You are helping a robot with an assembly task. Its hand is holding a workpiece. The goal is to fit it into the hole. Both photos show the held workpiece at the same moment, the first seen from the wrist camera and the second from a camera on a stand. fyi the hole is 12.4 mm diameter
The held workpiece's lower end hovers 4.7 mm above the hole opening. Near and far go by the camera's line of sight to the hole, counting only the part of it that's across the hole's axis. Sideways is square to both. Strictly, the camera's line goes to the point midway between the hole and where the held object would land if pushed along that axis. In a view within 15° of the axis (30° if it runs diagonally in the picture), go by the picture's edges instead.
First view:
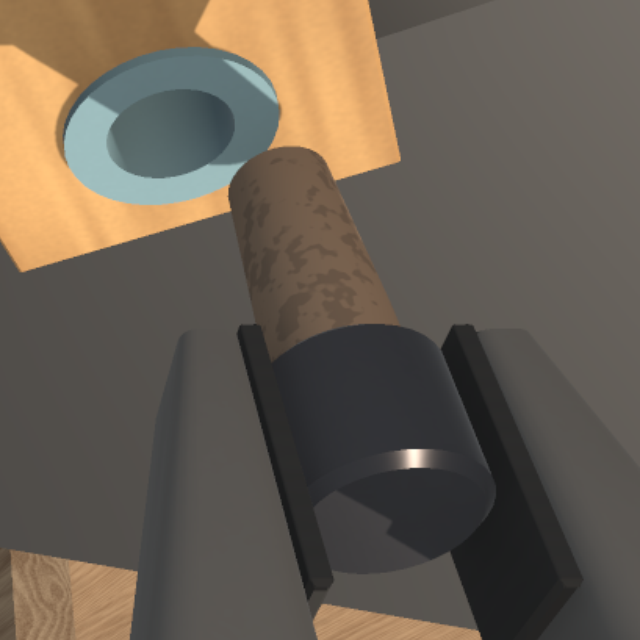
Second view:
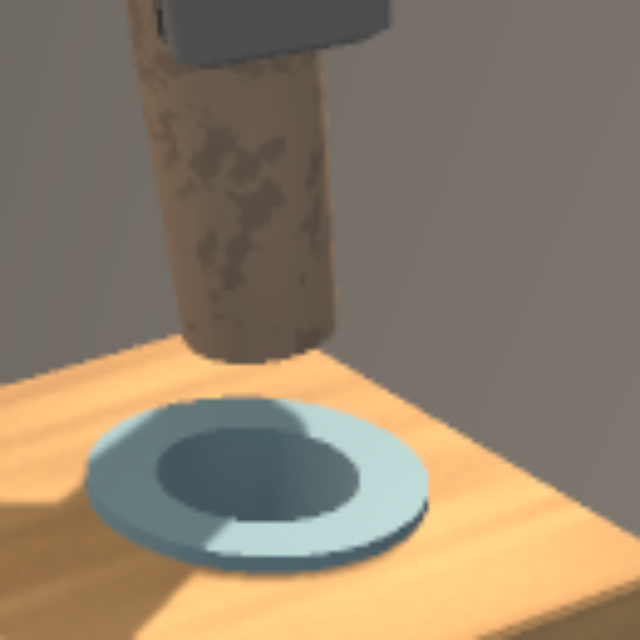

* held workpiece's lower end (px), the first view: [278, 185]
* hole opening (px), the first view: [170, 135]
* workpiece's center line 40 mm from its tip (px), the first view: [387, 512]
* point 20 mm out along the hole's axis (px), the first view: [196, 298]
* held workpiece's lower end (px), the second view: [260, 327]
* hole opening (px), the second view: [258, 474]
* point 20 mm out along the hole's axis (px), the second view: [278, 171]
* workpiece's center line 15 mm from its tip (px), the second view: [235, 109]
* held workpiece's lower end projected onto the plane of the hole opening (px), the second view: [256, 394]
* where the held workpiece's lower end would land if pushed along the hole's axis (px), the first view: [270, 150]
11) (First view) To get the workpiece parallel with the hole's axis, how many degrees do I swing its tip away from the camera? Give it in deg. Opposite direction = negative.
-9
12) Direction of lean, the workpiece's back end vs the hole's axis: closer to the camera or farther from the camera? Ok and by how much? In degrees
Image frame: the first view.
closer, 9 deg
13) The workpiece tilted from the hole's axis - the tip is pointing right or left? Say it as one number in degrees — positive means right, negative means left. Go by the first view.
-4
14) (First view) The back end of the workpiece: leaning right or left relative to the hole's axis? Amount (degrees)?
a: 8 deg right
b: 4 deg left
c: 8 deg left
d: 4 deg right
d
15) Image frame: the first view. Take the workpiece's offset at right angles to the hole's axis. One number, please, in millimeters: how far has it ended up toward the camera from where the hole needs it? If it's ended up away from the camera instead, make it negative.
-5.6 mm
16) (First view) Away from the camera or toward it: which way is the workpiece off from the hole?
away
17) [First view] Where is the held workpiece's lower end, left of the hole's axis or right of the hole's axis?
right
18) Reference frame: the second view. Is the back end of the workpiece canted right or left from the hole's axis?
left
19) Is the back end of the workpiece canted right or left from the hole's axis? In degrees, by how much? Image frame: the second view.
left, 9 deg
